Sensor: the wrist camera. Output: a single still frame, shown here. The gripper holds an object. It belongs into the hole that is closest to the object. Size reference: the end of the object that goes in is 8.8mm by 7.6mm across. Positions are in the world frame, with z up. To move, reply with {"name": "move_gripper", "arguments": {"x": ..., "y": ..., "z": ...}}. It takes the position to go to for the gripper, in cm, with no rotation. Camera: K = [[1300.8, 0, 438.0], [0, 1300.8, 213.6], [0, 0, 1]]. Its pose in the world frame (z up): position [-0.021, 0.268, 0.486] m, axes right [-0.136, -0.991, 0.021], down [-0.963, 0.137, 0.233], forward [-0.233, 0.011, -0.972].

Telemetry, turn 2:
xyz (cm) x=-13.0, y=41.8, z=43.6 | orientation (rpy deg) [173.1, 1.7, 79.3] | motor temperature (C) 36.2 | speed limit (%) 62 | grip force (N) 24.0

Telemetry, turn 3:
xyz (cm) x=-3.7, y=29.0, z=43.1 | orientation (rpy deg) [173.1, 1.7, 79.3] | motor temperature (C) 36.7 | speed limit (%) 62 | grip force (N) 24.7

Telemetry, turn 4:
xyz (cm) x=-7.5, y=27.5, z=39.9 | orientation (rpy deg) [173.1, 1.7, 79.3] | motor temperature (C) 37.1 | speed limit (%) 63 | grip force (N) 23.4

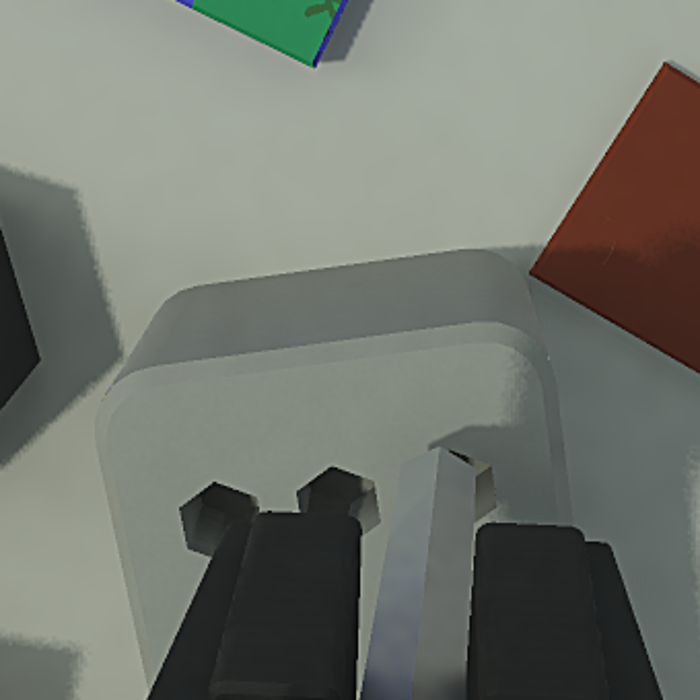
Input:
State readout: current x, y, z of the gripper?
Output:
x=-7.5, y=27.5, z=39.9
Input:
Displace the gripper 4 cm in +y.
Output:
{"name": "move_gripper", "arguments": {"x": -7.5, "y": 31.5, "z": 39.9}}
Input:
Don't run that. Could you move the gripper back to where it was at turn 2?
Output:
{"name": "move_gripper", "arguments": {"x": -13.0, "y": 41.8, "z": 43.6}}
